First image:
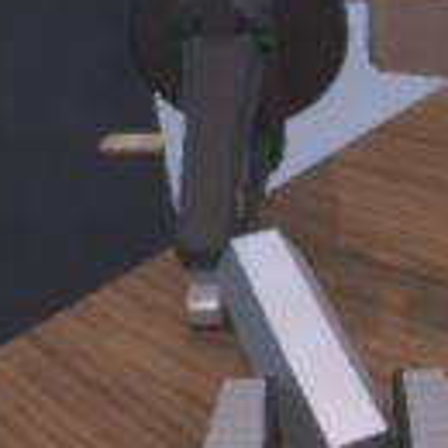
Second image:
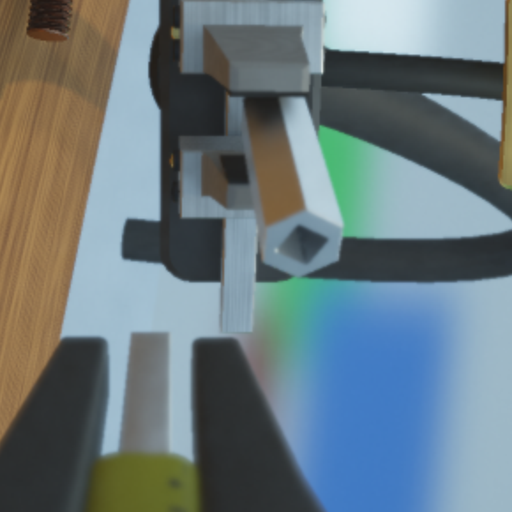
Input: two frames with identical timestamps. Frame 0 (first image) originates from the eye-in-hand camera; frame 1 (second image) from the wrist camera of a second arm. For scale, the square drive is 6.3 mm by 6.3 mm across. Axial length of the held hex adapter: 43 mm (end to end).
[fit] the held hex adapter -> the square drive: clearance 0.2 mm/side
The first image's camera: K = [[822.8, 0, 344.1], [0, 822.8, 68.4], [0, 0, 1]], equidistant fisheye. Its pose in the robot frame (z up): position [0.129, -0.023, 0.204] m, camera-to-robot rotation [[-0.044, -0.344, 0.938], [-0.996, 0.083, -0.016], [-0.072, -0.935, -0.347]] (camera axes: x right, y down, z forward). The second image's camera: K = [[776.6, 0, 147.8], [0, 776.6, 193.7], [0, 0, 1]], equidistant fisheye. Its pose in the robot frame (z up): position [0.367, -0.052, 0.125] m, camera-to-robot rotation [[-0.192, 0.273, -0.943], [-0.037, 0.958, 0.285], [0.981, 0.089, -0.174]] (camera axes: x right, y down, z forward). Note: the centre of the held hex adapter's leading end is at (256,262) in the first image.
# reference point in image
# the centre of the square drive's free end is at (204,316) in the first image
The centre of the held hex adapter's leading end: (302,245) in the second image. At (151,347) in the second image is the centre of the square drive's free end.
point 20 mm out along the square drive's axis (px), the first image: (196,395)
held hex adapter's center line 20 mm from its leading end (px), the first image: (297,346)
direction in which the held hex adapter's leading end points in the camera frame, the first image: [-0.39, -0.46, 0.80]
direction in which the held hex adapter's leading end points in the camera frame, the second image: [-0.01, 0.59, -0.81]
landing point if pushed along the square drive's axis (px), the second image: (314,271)
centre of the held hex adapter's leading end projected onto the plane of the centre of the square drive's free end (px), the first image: (258,218)

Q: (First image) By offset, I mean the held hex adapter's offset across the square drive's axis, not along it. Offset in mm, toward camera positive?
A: 26.8 mm

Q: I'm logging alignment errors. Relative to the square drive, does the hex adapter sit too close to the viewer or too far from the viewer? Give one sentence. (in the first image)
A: It sits too close to the viewer.

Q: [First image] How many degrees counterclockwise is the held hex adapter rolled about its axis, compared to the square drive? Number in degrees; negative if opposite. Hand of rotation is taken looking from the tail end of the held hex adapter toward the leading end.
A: 29.1

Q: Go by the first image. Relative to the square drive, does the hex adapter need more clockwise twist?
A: Yes.

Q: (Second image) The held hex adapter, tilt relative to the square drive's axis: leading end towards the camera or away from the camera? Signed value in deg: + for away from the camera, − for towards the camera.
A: 19.3
